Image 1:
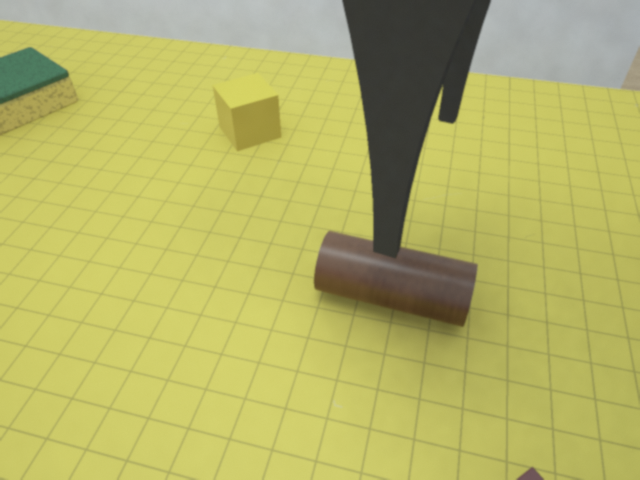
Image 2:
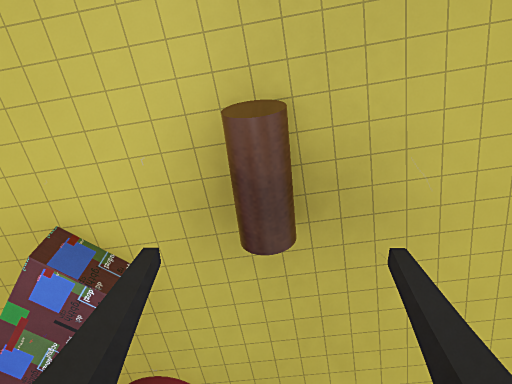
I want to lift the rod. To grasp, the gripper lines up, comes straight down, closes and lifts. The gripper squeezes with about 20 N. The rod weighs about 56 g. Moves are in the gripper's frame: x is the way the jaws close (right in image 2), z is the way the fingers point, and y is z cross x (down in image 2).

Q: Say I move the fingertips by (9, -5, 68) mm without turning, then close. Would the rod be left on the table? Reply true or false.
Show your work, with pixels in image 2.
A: Open fingertips: (201, 180) and (373, 180)
Their height above the table: 21 mm
Way in: clear.
The fingers overlap it by 16 mm from their tips.
Width at the pads: 36 mm
Once gripped, the pads press on it about 5° from head-on.
Weight: about 56 g
Center of mass: (261, 178), 0 mm horizontally from the middle of where it's gripped
The pads can hold that.
Answer: false

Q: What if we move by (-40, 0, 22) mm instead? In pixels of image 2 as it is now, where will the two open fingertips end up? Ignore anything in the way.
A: (92, 228) and (295, 229)

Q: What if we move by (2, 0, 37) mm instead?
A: (181, 213) and (374, 213)

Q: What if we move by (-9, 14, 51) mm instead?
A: (169, 221) and (345, 221)
